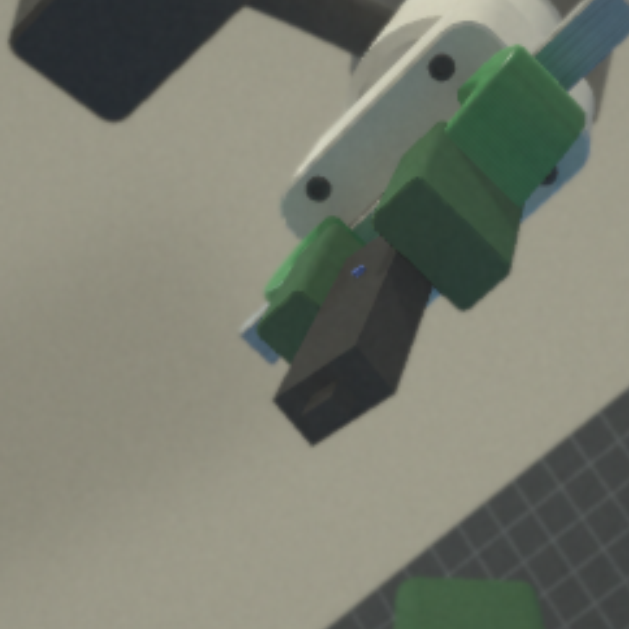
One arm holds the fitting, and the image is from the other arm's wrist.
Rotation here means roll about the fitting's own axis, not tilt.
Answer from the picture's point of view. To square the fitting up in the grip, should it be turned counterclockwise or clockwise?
Counterclockwise

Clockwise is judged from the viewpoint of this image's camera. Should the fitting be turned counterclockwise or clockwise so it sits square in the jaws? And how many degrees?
8 degrees counterclockwise

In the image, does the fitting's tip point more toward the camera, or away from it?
Toward
